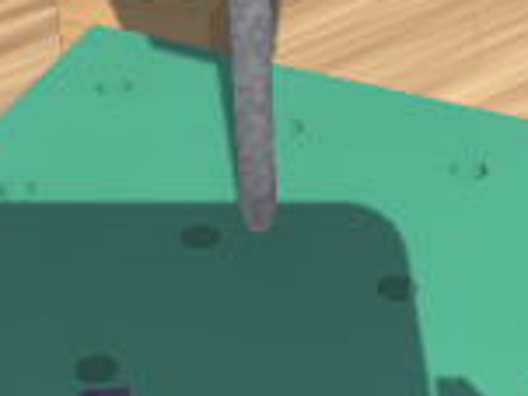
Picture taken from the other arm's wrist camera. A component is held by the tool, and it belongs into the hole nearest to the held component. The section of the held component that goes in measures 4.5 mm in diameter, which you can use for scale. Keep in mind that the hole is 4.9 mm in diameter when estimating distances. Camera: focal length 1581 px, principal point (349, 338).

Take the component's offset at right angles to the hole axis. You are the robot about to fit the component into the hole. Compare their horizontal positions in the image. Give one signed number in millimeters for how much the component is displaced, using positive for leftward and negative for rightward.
-7.4 mm
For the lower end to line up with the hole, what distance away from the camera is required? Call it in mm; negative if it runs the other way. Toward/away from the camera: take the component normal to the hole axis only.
-1.4
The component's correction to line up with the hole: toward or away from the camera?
Toward
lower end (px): (259, 225)
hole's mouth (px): (199, 236)
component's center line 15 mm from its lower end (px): (254, 123)
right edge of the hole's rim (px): (219, 235)
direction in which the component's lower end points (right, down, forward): [0.00, 0.75, 0.66]
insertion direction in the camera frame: [0.00, 0.75, 0.66]
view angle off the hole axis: 53°
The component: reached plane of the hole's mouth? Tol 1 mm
yes
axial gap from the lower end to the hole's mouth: 0.1 mm
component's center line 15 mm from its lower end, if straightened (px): (254, 123)
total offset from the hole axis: 7.5 mm
